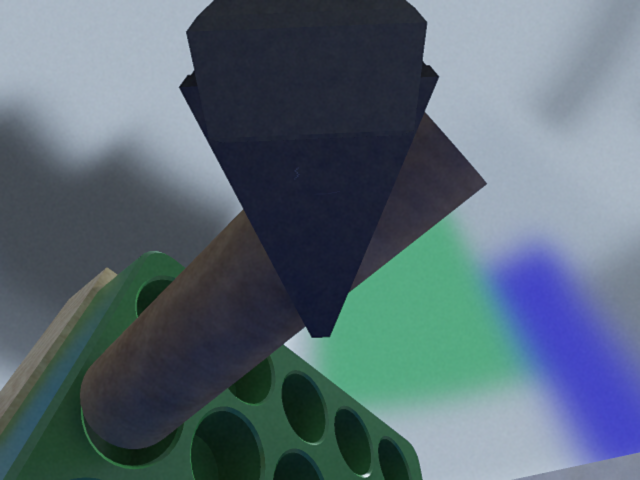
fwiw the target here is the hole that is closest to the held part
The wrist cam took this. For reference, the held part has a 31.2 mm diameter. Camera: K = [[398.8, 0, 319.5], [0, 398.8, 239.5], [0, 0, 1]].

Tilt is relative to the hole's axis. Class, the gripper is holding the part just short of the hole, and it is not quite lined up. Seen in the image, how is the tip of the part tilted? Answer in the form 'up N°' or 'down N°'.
down 7.3°
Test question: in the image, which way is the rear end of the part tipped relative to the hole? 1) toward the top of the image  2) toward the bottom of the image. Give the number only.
1
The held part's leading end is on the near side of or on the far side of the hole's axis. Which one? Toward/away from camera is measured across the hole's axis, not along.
Near side
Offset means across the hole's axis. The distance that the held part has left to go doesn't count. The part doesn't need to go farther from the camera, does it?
Yes, it does.
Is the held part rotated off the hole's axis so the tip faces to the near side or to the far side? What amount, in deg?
0.9° to the far side
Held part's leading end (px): (134, 395)
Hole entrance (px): (138, 406)
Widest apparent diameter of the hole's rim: 108 px
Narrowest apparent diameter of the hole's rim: 96 px
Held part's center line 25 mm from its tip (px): (181, 353)
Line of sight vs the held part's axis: 37.4°
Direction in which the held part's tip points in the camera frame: [-0.70, 0.62, 0.36]
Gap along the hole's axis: 4 mm
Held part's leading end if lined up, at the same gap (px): (145, 402)
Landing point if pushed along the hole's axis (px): (127, 399)
